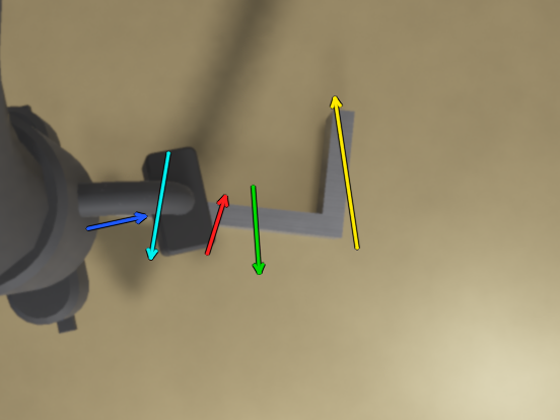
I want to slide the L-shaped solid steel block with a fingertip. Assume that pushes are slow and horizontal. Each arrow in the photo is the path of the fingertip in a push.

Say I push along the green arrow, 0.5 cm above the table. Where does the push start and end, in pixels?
From (253, 186) to (259, 272)

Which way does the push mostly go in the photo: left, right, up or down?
down

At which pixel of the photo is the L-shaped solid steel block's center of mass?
(253, 200)

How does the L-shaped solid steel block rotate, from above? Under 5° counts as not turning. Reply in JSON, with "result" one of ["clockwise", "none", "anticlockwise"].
{"result": "none"}
